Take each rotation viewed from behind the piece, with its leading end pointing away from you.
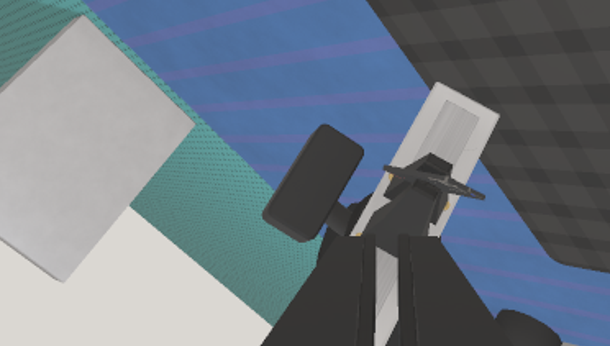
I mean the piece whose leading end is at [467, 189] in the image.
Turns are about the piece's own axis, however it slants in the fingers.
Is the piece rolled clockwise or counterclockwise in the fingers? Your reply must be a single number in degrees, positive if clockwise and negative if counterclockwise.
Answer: 16
